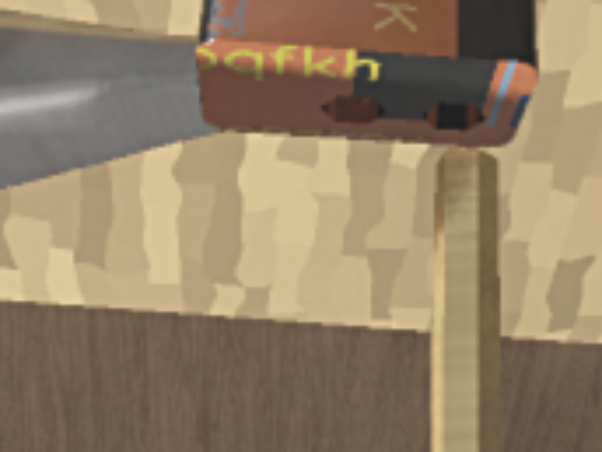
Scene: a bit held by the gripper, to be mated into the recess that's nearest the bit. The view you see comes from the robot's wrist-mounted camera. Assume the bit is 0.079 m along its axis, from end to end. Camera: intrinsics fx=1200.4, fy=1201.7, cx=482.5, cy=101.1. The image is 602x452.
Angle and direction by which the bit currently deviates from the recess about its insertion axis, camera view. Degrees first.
19° counterclockwise
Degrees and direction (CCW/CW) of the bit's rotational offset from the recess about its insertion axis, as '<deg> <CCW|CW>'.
19 CCW
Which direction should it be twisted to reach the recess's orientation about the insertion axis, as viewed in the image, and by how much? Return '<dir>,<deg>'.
clockwise,19
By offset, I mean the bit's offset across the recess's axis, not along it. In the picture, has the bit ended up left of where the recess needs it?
No
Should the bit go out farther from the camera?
Yes
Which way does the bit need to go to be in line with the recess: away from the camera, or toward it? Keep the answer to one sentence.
It needs to go away from the camera.
